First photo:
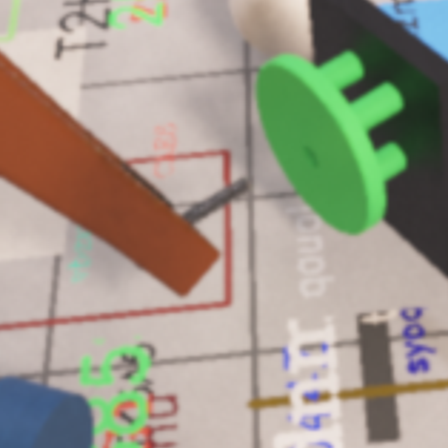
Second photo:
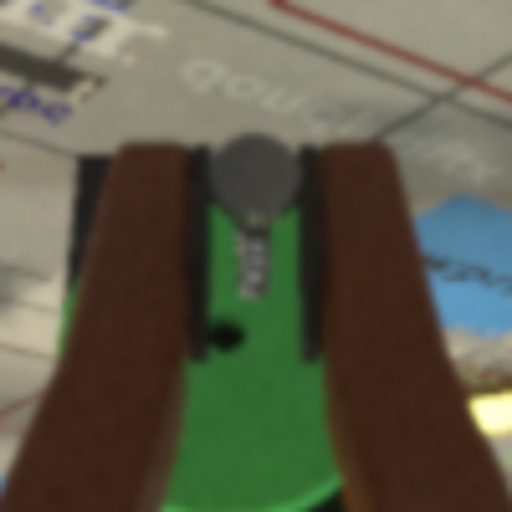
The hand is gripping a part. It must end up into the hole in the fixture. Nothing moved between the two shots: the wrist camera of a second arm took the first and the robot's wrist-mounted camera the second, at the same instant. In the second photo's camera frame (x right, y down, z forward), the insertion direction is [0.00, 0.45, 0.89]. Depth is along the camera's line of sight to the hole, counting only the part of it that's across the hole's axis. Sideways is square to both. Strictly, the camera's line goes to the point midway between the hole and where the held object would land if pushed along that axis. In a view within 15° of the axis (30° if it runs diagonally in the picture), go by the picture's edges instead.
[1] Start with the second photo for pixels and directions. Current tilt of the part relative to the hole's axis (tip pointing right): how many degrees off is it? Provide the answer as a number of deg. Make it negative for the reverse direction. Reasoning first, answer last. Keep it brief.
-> Tip at (254, 284)
20 mm back along its center line: (254, 189)
If it were straight, that would be at (254, 189)
The difference has a component of 0.0 px left
At about 12.75 px/mm, that's 0.0 / 12.75 = 0.0 mm
Its rear end leans asin(0.0 / 20) = 0° that way
Final answer: 0
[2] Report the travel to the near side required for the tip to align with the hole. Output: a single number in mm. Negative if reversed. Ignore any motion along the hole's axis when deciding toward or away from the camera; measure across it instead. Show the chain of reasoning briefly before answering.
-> The second photo: tip at (254, 284), hole at (226, 331)
The first photo: tip at (247, 183), hole at (311, 157)
Let g be the gap along the axis, d the offset away from the second photo's camera, and s the offset to the right in the second photo
s ≈ 2.7 mm
In the second photo it looks 4.1 mm out along the axis: 0.34 g + 0.94 d - 0.03 s = 4.1
In the first photo it looks 11.5 mm out along the axis: 0.93 g + 0.27 d + 0.26 s = 11.5
Solving: g = 11.5 mm, d = 0.3 mm
Final answer: +0.3
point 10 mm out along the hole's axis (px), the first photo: (263, 186)
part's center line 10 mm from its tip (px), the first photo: (198, 212)
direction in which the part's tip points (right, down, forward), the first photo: [0.78, -0.39, 0.48]
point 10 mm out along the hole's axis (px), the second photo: (224, 293)
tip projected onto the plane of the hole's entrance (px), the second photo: (253, 329)
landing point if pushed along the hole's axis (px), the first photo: (302, 150)
